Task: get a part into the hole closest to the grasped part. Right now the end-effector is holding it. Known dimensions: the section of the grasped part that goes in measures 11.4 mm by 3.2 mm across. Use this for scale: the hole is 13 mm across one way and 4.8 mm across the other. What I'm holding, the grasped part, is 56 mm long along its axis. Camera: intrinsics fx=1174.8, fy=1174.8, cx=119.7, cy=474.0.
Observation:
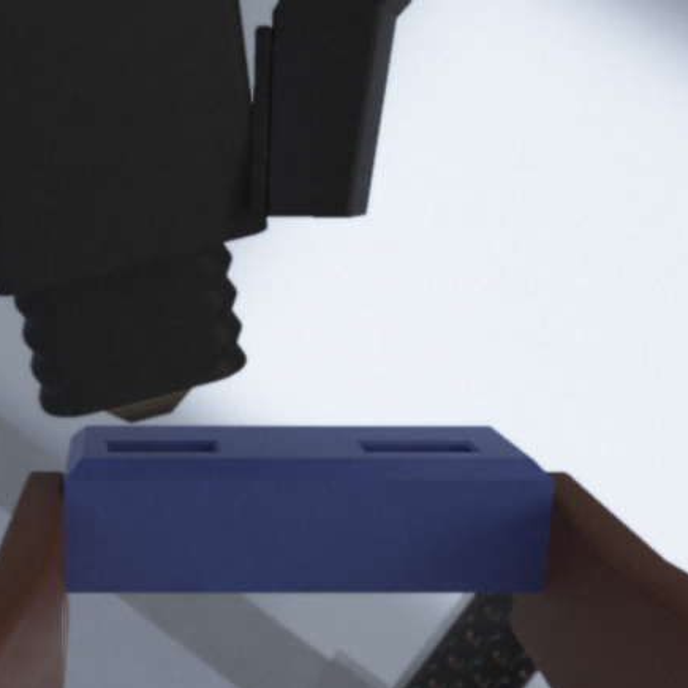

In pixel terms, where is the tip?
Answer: (150, 415)
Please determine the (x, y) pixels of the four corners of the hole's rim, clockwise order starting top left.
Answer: (107, 441), (213, 441), (216, 451), (107, 451)
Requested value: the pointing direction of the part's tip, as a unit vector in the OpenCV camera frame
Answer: [0.18, 0.84, 0.52]
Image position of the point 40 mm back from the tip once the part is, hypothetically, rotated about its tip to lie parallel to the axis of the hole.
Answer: (152, 64)
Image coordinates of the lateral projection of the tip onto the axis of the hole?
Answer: (161, 417)
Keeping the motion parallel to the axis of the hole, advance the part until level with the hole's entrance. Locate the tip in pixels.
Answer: (149, 444)
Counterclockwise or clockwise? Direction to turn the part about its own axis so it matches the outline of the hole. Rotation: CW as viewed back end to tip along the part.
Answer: Clockwise
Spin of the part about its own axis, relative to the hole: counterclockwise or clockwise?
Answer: Counterclockwise
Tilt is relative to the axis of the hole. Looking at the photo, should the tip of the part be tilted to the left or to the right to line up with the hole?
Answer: To the left.
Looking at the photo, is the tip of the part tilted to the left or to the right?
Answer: To the right.
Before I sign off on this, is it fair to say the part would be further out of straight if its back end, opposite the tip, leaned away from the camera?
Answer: No
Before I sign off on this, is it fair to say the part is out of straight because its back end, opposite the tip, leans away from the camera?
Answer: No
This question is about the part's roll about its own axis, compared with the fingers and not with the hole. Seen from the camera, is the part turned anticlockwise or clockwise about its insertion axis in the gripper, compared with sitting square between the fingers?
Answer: Anticlockwise
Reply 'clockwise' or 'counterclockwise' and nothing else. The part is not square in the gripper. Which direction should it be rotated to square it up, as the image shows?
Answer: clockwise
